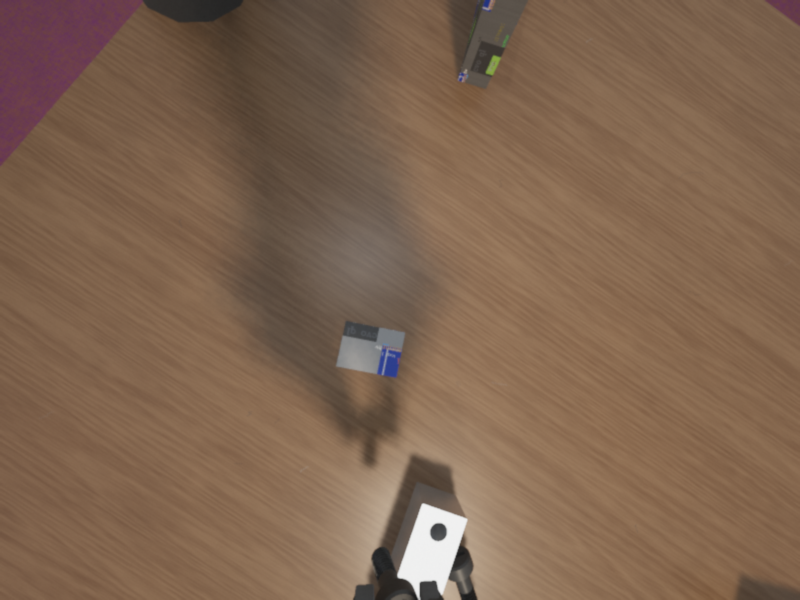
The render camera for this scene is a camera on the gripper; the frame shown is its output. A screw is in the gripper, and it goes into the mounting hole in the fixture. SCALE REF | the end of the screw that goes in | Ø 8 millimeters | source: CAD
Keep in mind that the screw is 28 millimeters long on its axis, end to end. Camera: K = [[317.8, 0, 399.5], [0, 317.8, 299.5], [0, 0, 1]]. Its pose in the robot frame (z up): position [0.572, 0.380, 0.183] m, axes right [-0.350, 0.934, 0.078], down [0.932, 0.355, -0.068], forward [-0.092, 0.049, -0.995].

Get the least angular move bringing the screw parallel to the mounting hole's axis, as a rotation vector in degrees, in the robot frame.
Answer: [11, 5, 0]
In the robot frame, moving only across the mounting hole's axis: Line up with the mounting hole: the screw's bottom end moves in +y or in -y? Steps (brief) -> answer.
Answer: Move right ≈ 26.6 mm, along [-0.50, 0.87, 0.00]
Move away from the camera ≈ 4.3 mm, along [0.87, 0.50, 0.00]
y: 26.6 × 0.87 + 4.3 × 0.5 = 25.3 mm
=> +y
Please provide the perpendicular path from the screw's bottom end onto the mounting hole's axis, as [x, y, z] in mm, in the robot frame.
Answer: [-9.6, 25.1, 0.0]
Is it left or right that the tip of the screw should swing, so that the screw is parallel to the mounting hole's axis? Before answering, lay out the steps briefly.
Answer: Tip at (380, 556)
20 mm back along its center line: (393, 596)
If it were straight, that would be at (381, 598)
The difference has a component of 12.2 px right
At about 2.9 px/mm, that's 12.2 / 2.9 = 4.2 mm
Its back end leans asin(4.2 / 20) = 12° that way, so its tip points left
=> right
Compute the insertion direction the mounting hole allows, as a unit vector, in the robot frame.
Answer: [0.00, 0.00, -1.00]
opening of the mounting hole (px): (438, 532)
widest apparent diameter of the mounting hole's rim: 20 px
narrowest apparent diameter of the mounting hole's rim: 18 px
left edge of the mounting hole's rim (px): (429, 534)
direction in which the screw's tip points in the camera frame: [-0.29, 0.08, 0.96]
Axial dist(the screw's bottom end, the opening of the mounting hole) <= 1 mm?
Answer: no
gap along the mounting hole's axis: 12.9 mm
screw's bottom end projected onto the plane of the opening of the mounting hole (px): (379, 535)
